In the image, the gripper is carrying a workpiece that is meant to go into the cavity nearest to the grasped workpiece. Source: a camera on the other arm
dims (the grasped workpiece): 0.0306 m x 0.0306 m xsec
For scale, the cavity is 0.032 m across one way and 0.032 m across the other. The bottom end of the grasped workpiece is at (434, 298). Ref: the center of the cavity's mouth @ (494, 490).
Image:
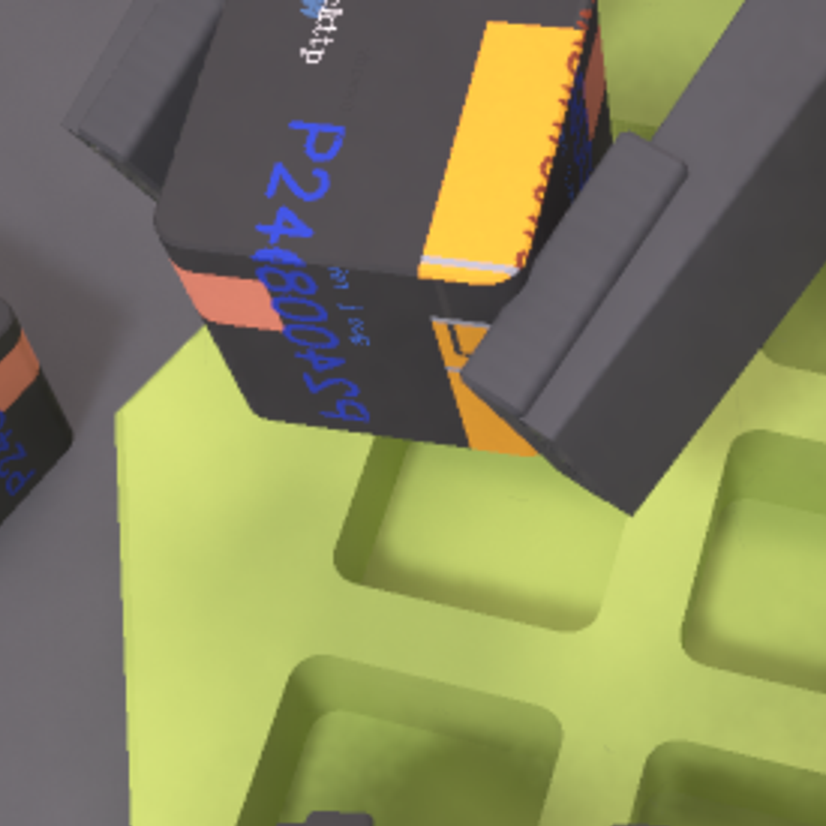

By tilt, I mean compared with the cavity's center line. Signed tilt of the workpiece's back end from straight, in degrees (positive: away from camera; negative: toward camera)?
-2°
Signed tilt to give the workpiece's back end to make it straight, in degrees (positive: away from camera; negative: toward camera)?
+2°
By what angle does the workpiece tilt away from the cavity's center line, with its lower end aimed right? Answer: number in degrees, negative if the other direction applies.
6
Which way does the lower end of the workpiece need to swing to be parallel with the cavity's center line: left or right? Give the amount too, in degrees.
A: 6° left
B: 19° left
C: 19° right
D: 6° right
A
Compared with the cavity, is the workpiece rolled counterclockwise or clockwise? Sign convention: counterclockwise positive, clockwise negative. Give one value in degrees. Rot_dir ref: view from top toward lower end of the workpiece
2
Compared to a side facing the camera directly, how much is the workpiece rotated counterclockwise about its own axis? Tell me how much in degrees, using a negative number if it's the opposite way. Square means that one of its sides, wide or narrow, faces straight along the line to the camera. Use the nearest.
-28
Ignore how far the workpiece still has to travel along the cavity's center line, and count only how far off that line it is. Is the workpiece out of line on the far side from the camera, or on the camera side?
On the camera side, 3.8 mm.
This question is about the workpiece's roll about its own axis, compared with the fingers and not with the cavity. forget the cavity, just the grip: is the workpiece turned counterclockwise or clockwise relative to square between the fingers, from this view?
counterclockwise
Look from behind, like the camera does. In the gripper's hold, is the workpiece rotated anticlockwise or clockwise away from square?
It's rotated anticlockwise by 27 degrees.
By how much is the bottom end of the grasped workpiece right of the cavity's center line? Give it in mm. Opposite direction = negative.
-4.2
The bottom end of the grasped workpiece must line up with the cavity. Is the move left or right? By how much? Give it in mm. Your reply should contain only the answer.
4.2 mm right
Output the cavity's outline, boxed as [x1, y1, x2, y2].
[324, 352, 658, 639]
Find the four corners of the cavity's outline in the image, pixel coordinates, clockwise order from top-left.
(404, 352), (658, 407), (591, 639), (324, 576)
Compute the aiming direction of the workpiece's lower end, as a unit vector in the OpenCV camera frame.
[0.13, 0.32, 0.94]
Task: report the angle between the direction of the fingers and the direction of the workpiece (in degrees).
74
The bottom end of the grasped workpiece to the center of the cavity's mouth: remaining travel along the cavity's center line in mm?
42.0 mm
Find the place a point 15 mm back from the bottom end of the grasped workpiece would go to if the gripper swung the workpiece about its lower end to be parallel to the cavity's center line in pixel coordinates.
(420, 189)
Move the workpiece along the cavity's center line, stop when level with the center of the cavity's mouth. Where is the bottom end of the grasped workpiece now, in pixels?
(461, 522)
